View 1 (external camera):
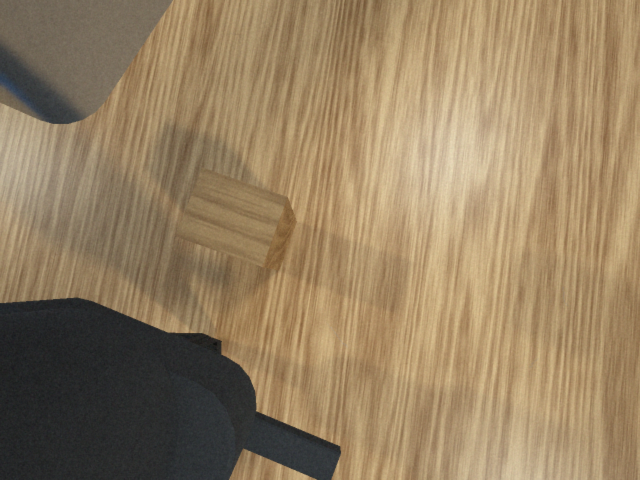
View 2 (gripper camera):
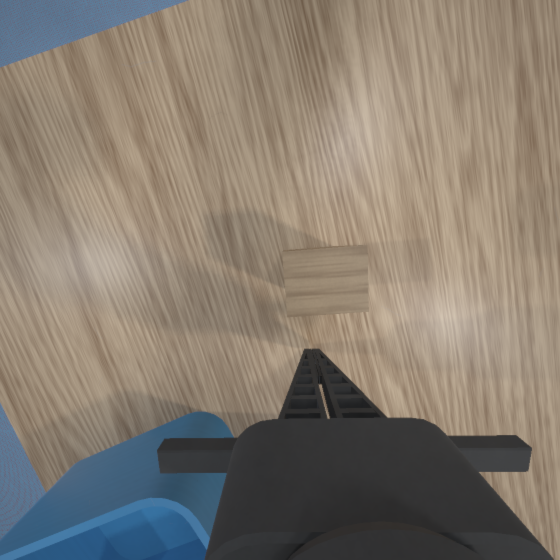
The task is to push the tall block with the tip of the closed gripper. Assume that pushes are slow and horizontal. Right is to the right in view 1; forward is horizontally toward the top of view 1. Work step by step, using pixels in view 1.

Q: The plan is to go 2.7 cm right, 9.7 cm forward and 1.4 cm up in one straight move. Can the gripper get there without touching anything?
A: Path of the gripper's tip: (210, 342) to (260, 153)
Height above the table: 0.7 cm to 2.2 cm
After 4.2 cm, a finger hits the tall block at (175, 235).
Answer: No.
